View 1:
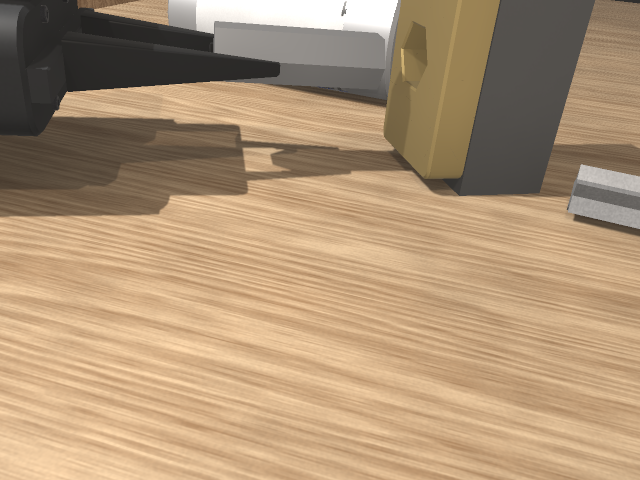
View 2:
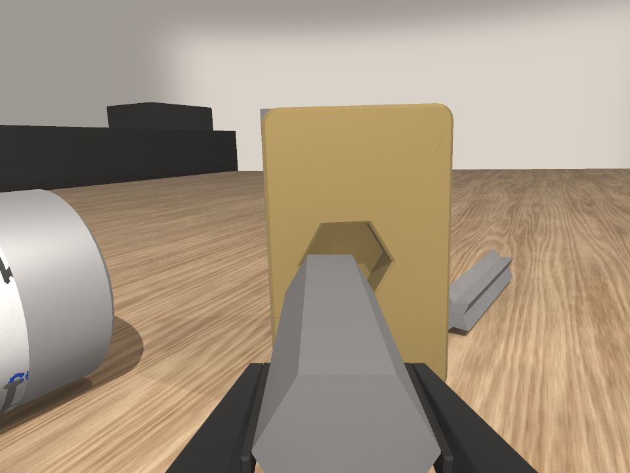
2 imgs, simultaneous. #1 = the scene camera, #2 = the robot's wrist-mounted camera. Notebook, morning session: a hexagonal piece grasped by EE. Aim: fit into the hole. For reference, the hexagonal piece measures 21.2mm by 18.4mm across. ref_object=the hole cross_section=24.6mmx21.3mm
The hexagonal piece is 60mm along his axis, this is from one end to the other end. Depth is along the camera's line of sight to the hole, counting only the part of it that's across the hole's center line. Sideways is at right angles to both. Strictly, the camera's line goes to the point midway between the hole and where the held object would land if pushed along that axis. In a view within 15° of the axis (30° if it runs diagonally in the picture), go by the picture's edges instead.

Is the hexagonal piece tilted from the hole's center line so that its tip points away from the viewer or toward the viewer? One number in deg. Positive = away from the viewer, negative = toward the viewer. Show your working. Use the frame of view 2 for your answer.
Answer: If it were straight, the hexagonal piece would be seen about 19° from end-on
It's seen about 17° from end-on
Its back end leans 19 - 17 = 2° toward the viewer, so its tip points away from the viewer
Answer: +2

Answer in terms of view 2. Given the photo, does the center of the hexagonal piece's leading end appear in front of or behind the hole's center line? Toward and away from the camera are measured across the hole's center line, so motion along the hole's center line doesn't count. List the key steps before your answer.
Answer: View 2: tip at (329, 291), hole at (346, 264)
View 1: tip at (377, 61), hole at (413, 56)
Let g be the gap along the axis, d the offset away from view 2's camera, and s the offset to the right in view 2
s ≈ -6.6 mm
In view 2 it looks 4.1 mm out along the axis: 0.28 g + 0.96 d + 0.09 s = 4.1
In view 1 it looks 13.3 mm out along the axis: 0.92 g - 0.05 d - 0.39 s = 13.3
Solving: g = 11.7 mm, d = 1.5 mm
Answer: Behind

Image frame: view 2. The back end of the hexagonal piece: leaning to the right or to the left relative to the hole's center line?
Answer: Left

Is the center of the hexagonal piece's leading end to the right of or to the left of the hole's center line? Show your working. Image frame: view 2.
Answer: Tip at (329, 291), hole at (346, 264)
Gap along the axis ≈ 11.7 mm
Pushed straight in, it lands at (325, 277)
Its miss has a component of 24.7 px to the left
Scale that way ≈ 3.76 px/mm
Offset = 24.7 / 3.76 = 6.6 mm
Answer: Left
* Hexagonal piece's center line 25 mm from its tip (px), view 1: (311, 57)
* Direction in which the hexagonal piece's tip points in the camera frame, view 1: [0.98, 0.00, 0.21]
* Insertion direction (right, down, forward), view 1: [0.97, -0.05, 0.25]
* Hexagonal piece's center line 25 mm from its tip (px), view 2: (333, 331)
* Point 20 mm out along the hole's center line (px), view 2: (358, 286)
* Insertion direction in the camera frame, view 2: [-0.06, -0.19, 0.98]
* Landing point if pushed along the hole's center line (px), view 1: (406, 62)
